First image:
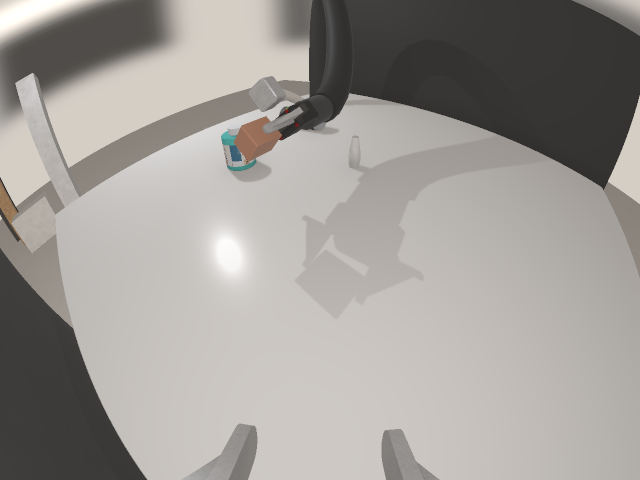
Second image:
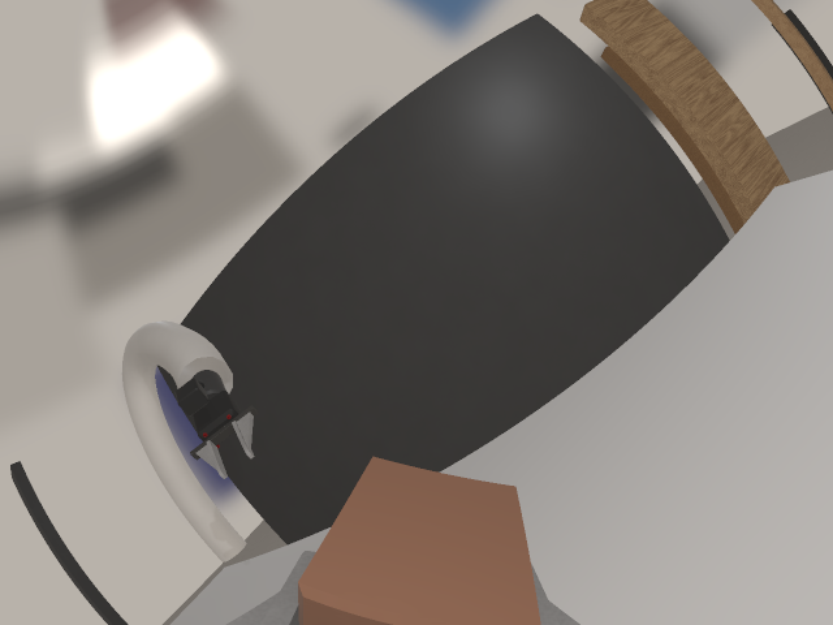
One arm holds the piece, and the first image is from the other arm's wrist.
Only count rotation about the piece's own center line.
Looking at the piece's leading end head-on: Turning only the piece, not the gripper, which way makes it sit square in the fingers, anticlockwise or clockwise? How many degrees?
9.6° clockwise
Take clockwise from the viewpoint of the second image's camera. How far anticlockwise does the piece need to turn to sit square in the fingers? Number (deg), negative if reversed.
9.6
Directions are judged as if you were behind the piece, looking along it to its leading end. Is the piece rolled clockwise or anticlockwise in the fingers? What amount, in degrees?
9.6° clockwise
